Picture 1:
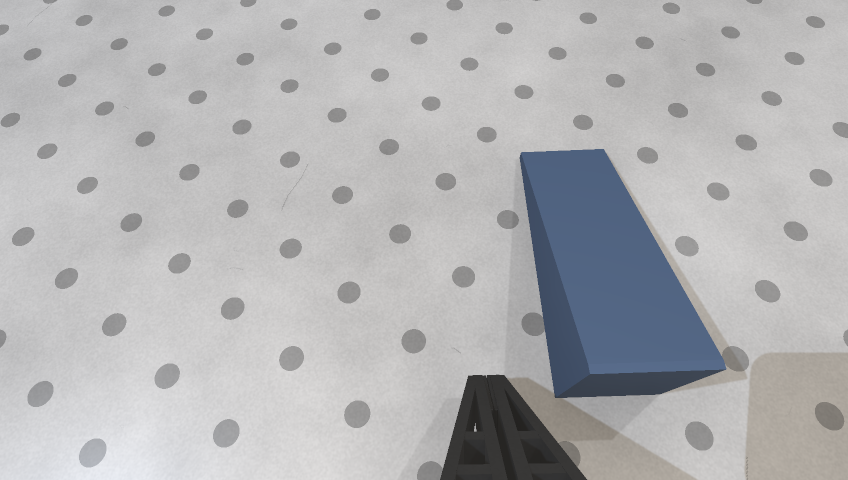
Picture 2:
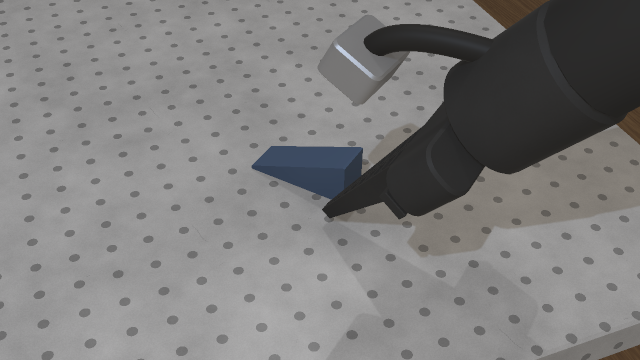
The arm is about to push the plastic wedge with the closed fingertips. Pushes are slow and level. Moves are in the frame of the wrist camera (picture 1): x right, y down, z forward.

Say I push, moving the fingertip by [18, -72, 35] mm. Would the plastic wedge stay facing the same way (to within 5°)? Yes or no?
Yes

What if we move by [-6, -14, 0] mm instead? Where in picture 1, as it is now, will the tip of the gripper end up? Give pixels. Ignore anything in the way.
[462, 332]

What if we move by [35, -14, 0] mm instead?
[626, 335]

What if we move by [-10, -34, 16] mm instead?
[442, 252]
